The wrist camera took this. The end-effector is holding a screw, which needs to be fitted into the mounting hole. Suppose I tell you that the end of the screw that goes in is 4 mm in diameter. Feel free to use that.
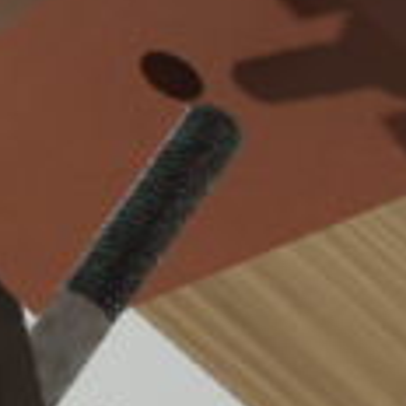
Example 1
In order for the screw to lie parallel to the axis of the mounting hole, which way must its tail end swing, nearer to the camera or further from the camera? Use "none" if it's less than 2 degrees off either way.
Nearer
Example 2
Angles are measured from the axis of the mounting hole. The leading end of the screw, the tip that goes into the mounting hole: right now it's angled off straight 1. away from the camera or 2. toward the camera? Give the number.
2
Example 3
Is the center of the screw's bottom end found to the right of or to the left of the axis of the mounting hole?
Right
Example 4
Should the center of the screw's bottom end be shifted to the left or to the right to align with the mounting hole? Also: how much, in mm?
3.9 mm left
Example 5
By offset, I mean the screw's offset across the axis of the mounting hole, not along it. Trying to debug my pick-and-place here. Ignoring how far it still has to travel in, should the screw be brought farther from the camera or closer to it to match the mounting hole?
Farther
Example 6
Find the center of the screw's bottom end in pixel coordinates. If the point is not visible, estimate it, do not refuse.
(216, 123)
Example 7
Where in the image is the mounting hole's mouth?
(171, 76)
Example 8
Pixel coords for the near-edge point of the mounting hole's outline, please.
(182, 59)
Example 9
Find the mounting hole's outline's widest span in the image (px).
71
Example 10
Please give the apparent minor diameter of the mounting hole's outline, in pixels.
40
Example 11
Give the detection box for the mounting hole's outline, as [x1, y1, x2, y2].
[139, 50, 203, 101]
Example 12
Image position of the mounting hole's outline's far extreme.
(161, 93)
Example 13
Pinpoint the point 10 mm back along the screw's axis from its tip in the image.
(130, 244)
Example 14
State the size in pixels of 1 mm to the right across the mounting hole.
15.9
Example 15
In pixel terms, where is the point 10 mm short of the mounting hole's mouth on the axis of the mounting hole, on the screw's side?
(95, 189)
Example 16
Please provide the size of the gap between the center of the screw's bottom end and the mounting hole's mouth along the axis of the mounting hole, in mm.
3.2
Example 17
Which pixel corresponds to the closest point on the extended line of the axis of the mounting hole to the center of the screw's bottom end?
(147, 112)
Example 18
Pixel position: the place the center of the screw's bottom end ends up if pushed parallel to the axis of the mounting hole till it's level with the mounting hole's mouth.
(240, 86)
